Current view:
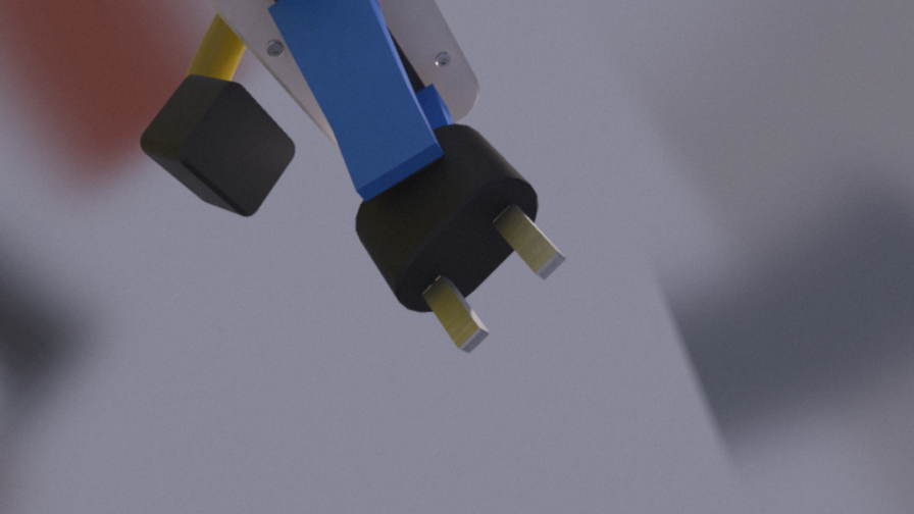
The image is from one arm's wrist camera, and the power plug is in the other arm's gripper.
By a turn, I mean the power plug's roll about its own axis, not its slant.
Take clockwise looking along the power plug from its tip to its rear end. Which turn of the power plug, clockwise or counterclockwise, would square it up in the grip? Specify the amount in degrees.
clockwise, 11°
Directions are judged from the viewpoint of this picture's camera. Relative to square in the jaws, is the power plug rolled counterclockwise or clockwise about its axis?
counterclockwise
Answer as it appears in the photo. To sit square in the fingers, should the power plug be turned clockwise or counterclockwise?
clockwise
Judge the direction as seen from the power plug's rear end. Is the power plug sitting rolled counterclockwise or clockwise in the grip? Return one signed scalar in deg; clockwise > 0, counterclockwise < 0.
+11
